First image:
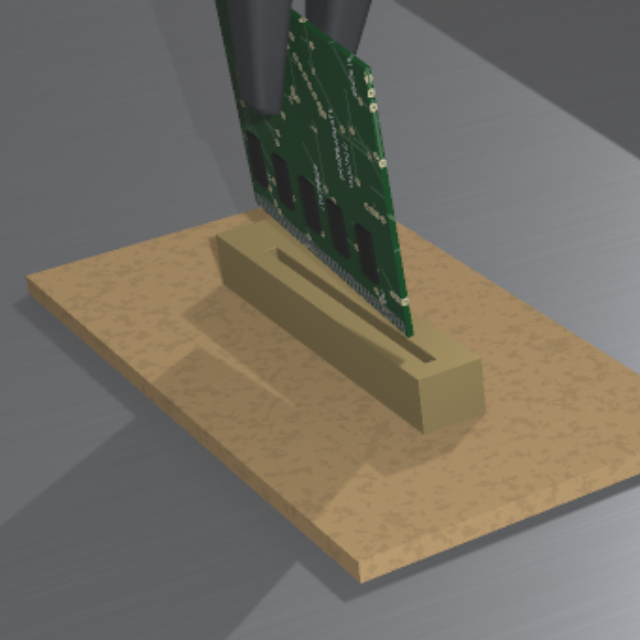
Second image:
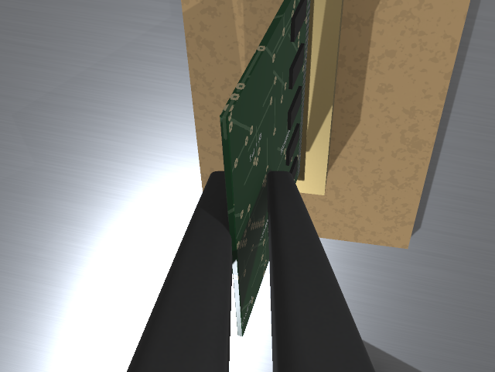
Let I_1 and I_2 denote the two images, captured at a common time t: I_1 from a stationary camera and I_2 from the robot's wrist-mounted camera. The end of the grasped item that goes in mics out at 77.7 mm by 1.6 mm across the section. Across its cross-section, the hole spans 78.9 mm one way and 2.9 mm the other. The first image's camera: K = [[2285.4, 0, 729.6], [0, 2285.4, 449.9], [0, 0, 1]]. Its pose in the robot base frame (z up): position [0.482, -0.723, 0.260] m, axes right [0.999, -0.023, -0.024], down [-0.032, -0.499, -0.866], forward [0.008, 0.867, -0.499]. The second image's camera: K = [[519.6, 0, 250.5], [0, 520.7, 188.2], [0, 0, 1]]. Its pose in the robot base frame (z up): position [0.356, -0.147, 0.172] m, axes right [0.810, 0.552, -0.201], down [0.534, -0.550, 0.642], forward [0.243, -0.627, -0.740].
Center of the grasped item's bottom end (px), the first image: [331, 266]
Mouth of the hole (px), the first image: [346, 301]
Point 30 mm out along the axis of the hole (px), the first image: [332, 186]
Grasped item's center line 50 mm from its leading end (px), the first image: [297, 81]
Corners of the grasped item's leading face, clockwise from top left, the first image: [259, 206], [265, 204], [410, 332], [404, 335]
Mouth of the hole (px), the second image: [304, 88]
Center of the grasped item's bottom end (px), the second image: [302, 83]
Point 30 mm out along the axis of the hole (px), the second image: [291, 140]
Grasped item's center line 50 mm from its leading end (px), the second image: [257, 194]
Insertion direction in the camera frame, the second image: [0.20, -0.64, 0.74]
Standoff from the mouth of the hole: 7 mm
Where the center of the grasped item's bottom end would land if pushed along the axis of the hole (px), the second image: [305, 72]
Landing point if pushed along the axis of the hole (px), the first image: [334, 293]
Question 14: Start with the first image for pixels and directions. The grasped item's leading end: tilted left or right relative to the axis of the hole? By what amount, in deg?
Right, 3 deg
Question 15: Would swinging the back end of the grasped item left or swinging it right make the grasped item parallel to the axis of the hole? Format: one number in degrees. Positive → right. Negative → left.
+3
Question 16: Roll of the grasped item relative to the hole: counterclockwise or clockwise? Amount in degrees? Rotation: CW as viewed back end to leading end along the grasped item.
Clockwise, 1 deg
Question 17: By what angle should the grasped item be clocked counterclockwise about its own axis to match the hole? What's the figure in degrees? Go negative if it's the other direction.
+1
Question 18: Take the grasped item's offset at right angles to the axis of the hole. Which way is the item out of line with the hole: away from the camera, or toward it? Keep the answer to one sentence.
It is out of line away from the camera.
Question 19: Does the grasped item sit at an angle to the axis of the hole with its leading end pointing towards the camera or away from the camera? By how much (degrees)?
Away, 7 deg
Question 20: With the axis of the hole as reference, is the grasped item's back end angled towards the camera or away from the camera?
Towards
